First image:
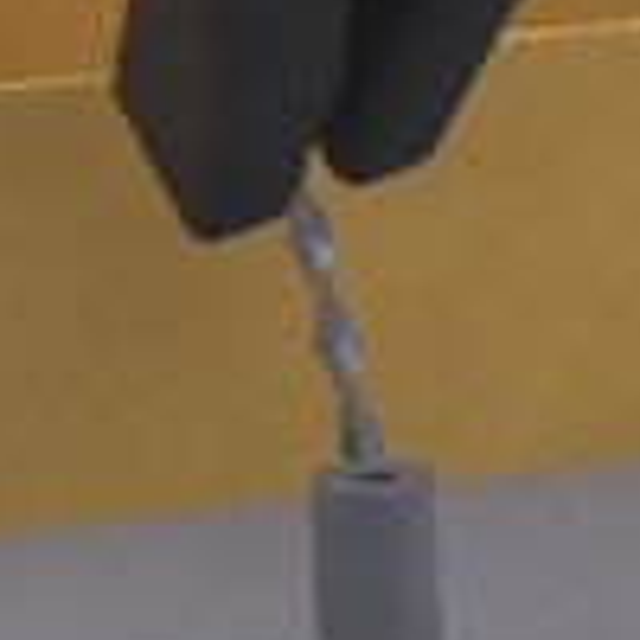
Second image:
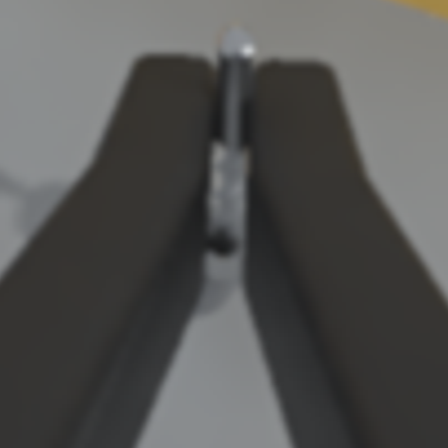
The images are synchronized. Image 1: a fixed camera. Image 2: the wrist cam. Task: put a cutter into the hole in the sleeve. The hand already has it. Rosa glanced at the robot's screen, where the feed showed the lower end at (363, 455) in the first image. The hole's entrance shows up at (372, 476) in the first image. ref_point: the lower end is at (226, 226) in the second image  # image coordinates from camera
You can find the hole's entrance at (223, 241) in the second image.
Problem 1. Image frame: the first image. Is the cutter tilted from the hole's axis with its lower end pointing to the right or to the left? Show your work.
Lower end at (363, 455)
20 mm back along its center line: (301, 205)
If it were straight, that would be at (351, 191)
The difference has a component of 50.8 px to the left
At about 13.73 px/mm, that's 50.8 / 13.73 = 3.7 mm
Its back end leans asin(3.7 / 20) = 11° that way, so its lower end points to the right
So: right

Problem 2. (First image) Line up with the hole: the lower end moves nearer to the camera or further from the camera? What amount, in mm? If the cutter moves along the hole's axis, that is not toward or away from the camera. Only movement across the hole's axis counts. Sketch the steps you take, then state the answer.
The first image: lower end at (363, 455), hole at (372, 476)
The second image: lower end at (226, 226), hole at (223, 241)
Let g be the gap along the axis, d the offset away from the first image's camera, and s the offset to the right in the first image
s ≈ -0.6 mm
In the first image it looks 1.6 mm out along the axis: 0.96 g + 0.27 d = 1.6
In the second image it looks 1.6 mm out along the axis: 0.38 g + 0.92 d + 0.08 s = 1.6
Solving: g = 1.3 mm, d = 1.2 mm
So: nearer, 1.2 mm

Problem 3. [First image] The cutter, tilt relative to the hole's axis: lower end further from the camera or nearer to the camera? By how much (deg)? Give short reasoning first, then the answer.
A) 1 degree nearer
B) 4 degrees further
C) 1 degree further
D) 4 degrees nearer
If it were straight, the cutter would be seen about 74° from end-on
It's seen about 70° from end-on
Its back end leans 74 - 70 = 4° nearer to the camera, so its lower end points further from the camera
So: B

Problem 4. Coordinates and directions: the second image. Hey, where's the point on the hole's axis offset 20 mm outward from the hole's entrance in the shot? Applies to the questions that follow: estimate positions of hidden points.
(264, 182)

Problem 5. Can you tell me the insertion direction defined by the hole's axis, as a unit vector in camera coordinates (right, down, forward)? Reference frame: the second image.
[-0.24, 0.47, 0.85]

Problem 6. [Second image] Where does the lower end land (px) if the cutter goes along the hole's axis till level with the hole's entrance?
(224, 230)

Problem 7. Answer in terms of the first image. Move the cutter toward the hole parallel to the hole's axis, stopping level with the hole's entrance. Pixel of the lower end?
(364, 471)

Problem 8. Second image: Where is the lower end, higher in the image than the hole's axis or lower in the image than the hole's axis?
higher
